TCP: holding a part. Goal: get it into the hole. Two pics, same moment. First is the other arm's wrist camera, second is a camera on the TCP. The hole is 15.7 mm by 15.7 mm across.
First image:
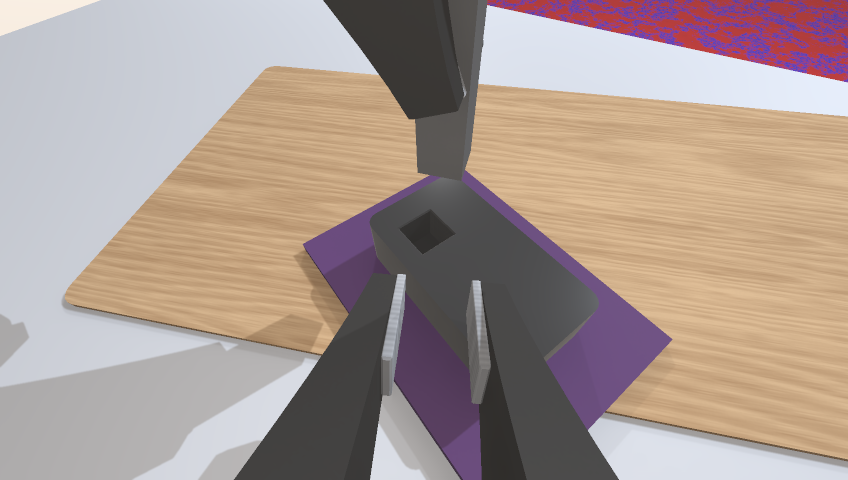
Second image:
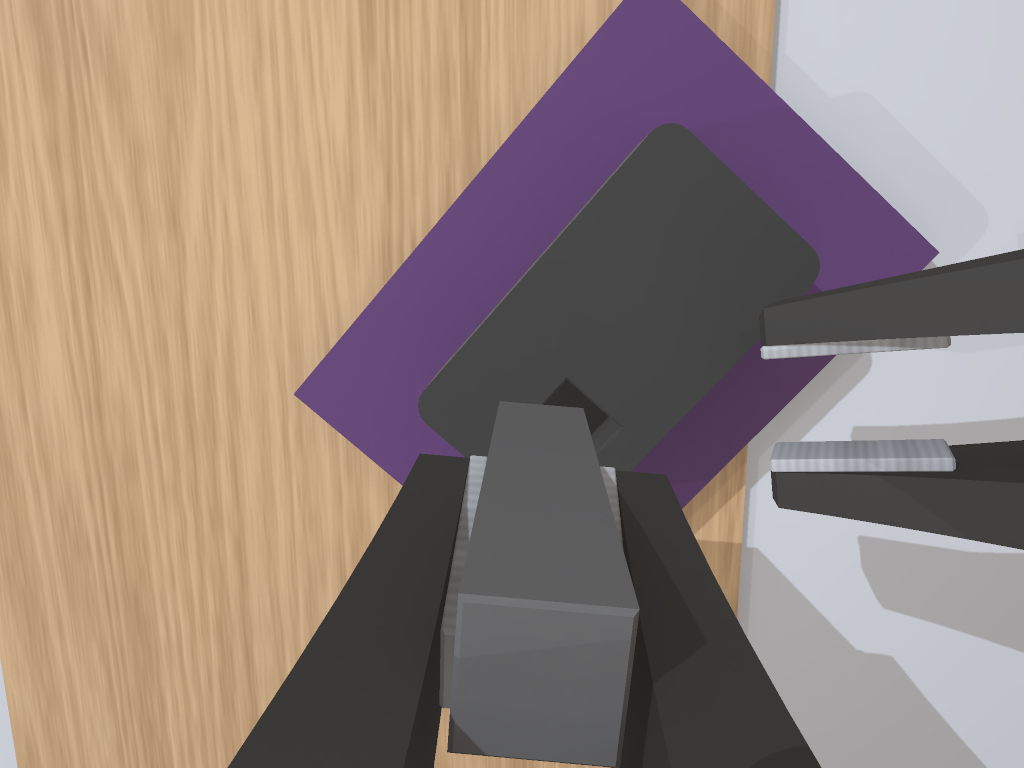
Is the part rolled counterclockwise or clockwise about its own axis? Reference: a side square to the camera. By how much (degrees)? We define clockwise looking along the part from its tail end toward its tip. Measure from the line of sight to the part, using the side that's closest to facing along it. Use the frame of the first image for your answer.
13 degrees clockwise

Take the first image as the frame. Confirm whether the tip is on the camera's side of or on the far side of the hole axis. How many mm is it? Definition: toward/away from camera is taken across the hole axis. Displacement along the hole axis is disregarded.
5.7 mm to the far side

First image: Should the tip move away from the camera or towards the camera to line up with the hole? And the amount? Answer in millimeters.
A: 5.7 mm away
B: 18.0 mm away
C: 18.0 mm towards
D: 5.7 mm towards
D

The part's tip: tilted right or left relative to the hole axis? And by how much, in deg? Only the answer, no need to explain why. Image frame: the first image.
0 degrees

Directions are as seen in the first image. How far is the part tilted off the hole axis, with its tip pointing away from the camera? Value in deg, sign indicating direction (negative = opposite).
+1
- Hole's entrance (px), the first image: (426, 230)
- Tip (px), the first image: (444, 163)
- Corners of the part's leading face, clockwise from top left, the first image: (430, 146), (468, 153), (460, 180), (419, 173)
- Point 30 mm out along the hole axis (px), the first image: (425, 174)
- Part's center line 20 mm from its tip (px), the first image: (446, 111)
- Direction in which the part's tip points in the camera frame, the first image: [0.02, 0.59, 0.81]
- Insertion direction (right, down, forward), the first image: [0.02, 0.60, 0.80]
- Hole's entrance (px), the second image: (569, 429)
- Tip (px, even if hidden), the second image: (537, 444)
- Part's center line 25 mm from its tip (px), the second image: (538, 492)
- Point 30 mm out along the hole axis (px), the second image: (575, 473)
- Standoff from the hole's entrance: 30.1 mm
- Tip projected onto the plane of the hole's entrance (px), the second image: (539, 405)
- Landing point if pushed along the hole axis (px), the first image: (442, 220)

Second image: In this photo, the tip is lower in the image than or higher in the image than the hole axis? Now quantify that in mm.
5.3 mm higher

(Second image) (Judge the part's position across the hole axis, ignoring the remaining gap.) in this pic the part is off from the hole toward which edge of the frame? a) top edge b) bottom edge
a
